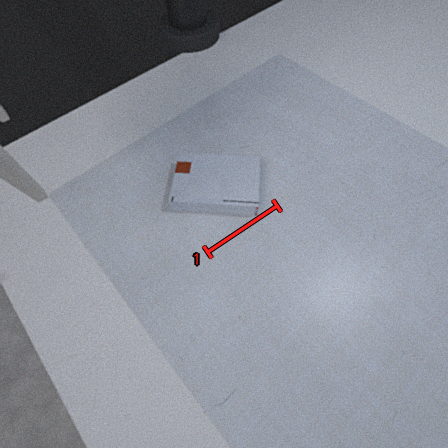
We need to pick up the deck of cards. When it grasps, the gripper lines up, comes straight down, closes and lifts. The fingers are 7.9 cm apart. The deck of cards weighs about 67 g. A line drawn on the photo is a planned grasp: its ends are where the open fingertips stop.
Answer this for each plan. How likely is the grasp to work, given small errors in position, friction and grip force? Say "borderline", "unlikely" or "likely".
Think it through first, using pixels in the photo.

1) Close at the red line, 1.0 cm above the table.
Open fingertips: [207, 252] and [277, 205]
Way in: clear.
Between the pads: nothing. They close 0.4 cm to the side of it.
Answer: unlikely
